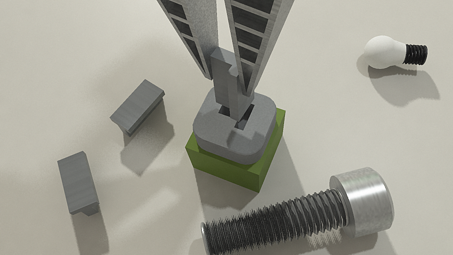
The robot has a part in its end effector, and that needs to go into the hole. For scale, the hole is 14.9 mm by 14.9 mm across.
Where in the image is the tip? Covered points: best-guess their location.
(232, 103)

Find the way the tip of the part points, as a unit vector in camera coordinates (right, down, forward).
[0.05, 0.53, 0.85]

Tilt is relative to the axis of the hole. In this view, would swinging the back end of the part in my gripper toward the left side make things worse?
No

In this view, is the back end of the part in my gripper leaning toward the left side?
No

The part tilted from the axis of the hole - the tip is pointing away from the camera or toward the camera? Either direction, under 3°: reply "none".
toward

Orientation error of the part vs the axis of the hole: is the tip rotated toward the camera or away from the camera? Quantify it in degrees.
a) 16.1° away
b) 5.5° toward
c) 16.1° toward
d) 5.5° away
b

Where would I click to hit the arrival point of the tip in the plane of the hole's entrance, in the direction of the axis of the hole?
(233, 113)

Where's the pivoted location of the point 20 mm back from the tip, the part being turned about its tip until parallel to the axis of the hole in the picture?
(229, 79)

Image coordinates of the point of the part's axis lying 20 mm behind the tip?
(230, 75)

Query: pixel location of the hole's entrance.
(234, 112)

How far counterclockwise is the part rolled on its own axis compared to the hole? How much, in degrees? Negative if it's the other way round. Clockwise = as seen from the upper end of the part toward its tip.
-6.7

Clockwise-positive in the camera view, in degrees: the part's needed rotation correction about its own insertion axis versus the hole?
-6.7°
